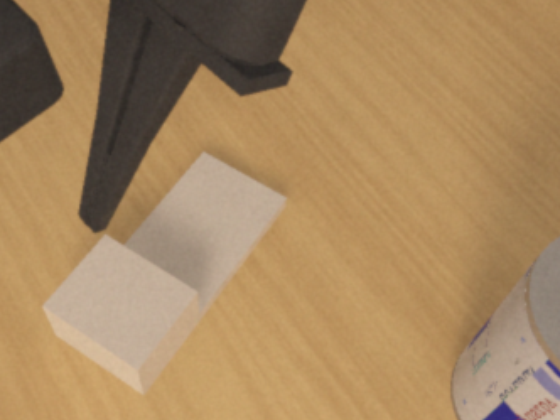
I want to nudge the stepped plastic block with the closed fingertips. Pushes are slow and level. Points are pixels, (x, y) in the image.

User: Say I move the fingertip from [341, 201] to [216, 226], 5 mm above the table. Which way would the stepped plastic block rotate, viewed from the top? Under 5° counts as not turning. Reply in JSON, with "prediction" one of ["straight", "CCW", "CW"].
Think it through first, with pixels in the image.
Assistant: In the image, it goes mostly left.
The center of mass is at [150, 286]. Projected to the push's height, it's at [151, 294].
The push's line passes above the center of mass.
Pushing left, above the center of mass, turns it counterclockwise.
Answer: {"prediction": "CCW"}
